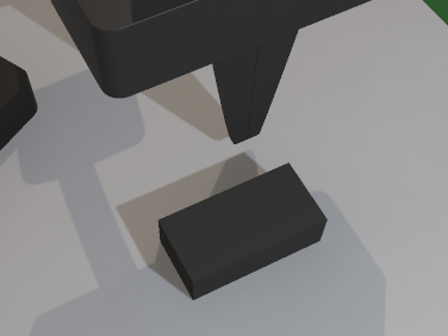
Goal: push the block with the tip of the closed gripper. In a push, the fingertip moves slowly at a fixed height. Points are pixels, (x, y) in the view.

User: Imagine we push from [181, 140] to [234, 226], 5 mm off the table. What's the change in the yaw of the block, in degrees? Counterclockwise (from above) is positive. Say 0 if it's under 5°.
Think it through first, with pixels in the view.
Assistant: In the view, it goes mostly down.
The center of mass is at [241, 230]. Projected to the push's height, it's at [240, 235].
The push's line passes through the center of mass.
Pushing down, through the center of mass, slides it with almost no turn.
Answer: 0
